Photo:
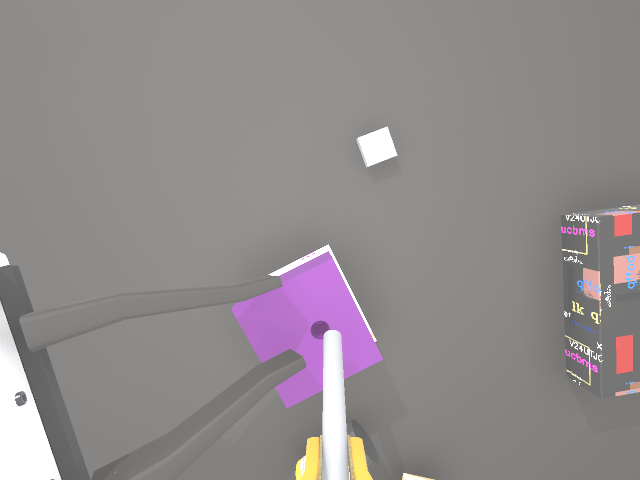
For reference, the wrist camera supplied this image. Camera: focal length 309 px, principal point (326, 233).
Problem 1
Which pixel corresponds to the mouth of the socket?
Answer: (320, 330)
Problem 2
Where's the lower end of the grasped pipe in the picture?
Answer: (332, 336)
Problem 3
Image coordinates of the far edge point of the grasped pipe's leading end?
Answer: (334, 342)
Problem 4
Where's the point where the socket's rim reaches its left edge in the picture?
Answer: (310, 331)
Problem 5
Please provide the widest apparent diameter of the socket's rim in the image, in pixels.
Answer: 19
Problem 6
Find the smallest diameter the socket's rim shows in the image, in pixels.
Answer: 18
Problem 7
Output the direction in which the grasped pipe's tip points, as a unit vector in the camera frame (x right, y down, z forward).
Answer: [0.00, -0.46, 0.89]
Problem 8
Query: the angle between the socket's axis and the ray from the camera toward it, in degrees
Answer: 24
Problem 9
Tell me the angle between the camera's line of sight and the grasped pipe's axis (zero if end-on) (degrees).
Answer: 46
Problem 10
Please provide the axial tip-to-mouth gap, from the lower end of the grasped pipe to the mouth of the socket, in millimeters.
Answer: 14.0
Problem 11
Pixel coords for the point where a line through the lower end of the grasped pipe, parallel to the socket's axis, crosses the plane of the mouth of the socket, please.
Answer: (330, 326)
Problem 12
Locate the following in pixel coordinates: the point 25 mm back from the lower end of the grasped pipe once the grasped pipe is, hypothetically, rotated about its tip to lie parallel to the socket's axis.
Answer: (337, 358)
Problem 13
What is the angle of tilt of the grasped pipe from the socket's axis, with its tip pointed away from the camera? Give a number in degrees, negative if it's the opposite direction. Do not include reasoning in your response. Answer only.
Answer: -20
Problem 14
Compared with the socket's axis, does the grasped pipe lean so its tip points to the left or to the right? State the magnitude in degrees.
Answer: 8° right
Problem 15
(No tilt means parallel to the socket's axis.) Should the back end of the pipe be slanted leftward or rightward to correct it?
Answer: It should be slanted rightward.
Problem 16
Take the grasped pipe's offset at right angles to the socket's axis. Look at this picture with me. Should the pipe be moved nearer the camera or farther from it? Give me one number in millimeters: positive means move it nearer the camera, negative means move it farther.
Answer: -1.1 mm
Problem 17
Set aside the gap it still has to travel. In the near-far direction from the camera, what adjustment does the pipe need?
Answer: Move it farther from the camera.
